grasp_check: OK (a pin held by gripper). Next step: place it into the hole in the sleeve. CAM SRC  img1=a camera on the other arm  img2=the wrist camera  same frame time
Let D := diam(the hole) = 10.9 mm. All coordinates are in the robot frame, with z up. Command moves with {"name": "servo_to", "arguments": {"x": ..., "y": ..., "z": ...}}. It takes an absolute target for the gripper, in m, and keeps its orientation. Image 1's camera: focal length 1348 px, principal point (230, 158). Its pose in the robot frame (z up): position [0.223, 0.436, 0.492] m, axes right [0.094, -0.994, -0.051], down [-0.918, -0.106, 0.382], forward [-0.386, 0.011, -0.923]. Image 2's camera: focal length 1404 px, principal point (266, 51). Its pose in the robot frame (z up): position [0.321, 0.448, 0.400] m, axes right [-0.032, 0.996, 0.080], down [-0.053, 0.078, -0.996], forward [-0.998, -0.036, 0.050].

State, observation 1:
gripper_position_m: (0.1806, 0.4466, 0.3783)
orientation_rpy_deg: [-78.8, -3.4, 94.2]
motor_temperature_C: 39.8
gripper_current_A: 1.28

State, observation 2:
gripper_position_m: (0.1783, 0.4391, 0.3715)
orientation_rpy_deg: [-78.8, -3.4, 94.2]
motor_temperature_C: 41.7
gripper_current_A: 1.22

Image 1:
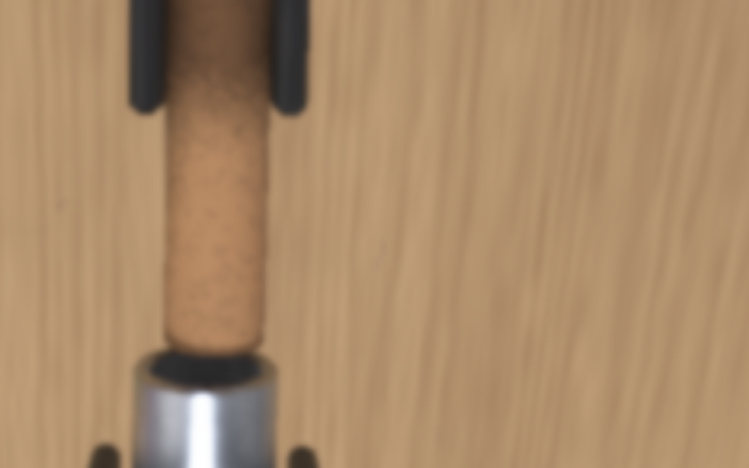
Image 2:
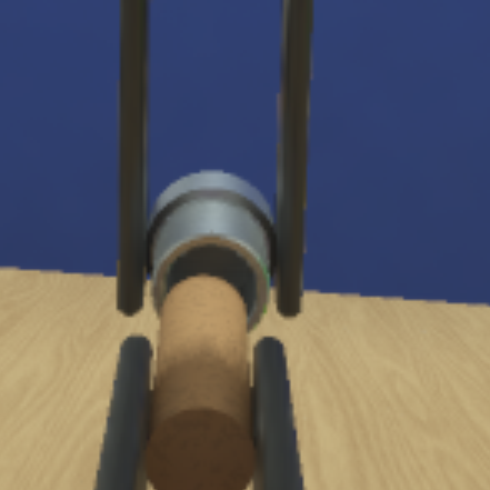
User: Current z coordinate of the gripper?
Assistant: 0.3715 m
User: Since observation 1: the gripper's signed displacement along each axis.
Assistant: (-0.0023, -0.0075, -0.0068)
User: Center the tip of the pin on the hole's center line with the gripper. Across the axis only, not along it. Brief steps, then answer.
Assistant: Now at (0.1783, 0.4391, 0.3715)
Move by (0.0004, 0.0007, 0.0024)
x: 0.1783 + 0.0004 = 0.1787
y: 0.4391 + 0.0007 = 0.4398
z: 0.3715 + 0.0024 = 0.3739
=> {"name": "servo_to", "arguments": {"x": 0.1787, "y": 0.4398, "z": 0.3739}}
